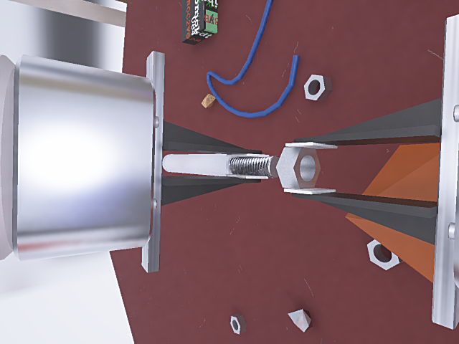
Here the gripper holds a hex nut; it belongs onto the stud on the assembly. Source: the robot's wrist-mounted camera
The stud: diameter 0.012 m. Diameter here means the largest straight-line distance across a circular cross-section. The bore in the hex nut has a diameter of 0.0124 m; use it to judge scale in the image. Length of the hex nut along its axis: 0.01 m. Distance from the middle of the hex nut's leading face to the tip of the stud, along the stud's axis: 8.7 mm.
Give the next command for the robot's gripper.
It's lined up and straight, so push it straight on.

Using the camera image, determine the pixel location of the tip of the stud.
(276, 167)

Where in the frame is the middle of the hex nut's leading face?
(290, 167)

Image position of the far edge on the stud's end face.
(283, 167)

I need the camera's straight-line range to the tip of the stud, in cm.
14.4 cm

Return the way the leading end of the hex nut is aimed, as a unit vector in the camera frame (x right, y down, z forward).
[-0.64, -0.04, 0.76]

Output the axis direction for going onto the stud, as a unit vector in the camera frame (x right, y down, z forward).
[-0.64, -0.04, 0.76]

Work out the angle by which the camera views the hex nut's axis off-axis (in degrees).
53

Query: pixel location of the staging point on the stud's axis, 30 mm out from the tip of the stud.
(329, 169)

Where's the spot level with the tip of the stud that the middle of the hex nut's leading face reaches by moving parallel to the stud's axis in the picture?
(276, 167)
